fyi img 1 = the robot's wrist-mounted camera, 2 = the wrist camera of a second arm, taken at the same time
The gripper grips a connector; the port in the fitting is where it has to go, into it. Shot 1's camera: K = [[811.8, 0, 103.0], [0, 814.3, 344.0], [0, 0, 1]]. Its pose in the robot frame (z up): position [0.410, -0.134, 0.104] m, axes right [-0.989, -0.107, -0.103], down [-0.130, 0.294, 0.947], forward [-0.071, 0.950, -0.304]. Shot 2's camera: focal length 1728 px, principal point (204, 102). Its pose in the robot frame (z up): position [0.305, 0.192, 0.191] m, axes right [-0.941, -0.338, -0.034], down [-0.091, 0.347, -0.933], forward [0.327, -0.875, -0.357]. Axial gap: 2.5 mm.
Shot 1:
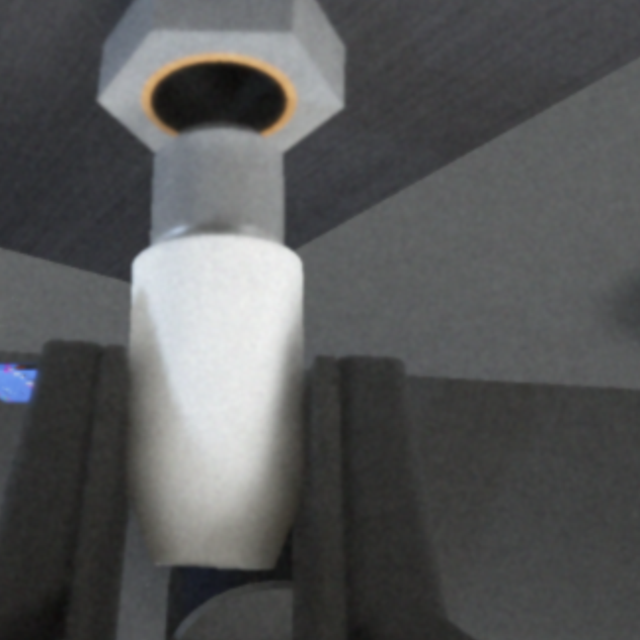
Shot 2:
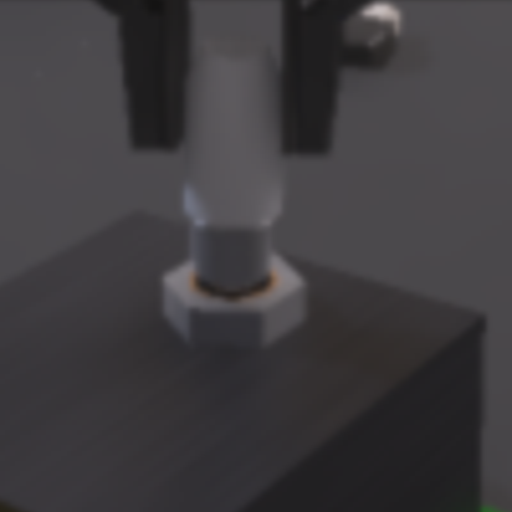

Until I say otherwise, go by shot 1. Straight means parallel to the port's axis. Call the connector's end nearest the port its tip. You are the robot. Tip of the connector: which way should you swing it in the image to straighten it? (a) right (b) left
a

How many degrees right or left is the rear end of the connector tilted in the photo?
3° right.

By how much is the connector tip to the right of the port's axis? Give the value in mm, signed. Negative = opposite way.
0

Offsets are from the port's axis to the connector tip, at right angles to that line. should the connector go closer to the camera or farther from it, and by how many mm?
closer to the camera, 4 mm

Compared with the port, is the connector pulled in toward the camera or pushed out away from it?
Pushed out

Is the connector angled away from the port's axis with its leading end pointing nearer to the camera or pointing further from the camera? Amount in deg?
nearer, 2 degrees
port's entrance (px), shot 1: (218, 103)
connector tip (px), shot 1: (217, 145)
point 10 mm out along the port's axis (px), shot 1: (211, 190)
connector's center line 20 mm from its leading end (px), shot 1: (215, 326)
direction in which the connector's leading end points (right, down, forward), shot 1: [0.05, -0.96, 0.28]
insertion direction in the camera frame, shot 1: [0.10, -0.95, 0.30]
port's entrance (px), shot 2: (233, 280)
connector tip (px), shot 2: (231, 277)
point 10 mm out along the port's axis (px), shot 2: (231, 228)
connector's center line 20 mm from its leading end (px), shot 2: (233, 172)
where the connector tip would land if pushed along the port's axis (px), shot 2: (232, 290)
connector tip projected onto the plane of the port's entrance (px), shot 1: (219, 125)

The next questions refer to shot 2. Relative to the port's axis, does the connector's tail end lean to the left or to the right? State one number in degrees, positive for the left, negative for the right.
-2

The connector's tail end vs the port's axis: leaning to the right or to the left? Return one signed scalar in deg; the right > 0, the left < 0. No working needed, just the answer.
2
